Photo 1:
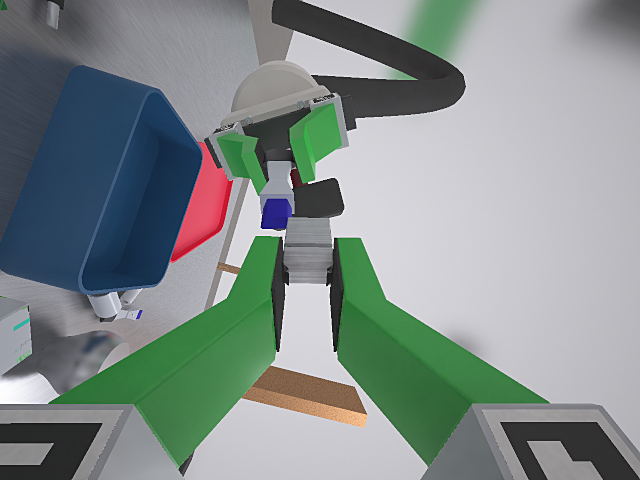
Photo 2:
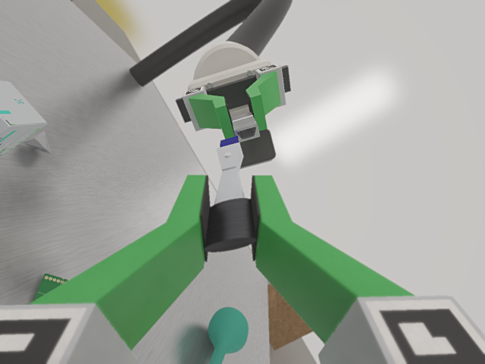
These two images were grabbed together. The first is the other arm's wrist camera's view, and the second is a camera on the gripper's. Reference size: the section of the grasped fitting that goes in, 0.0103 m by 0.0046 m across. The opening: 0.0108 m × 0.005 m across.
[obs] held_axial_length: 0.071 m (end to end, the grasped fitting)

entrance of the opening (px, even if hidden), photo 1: [308, 228]
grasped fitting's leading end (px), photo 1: [276, 222]
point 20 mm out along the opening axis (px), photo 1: [309, 200]
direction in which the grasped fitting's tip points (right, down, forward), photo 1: [0.09, 0.58, -0.81]
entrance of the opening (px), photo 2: [247, 133]
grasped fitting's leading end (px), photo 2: [230, 141]
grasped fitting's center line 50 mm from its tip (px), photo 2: [229, 199]
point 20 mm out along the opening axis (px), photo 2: [252, 149]
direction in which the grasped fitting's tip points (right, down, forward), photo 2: [-0.04, -0.60, 0.80]
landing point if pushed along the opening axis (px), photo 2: [230, 141]
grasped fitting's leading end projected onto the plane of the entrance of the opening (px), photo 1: [276, 223]

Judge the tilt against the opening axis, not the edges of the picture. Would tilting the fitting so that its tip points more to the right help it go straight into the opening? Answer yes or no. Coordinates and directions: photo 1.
no

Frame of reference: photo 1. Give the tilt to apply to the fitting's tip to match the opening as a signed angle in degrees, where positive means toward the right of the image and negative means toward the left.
-4.2°

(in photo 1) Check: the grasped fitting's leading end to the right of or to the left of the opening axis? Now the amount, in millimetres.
left, 10.3 mm

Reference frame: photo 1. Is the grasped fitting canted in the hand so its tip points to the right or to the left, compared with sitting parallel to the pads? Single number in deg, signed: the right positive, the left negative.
0.0

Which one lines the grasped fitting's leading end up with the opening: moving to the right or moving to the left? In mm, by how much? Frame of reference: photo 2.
right, 10.2 mm
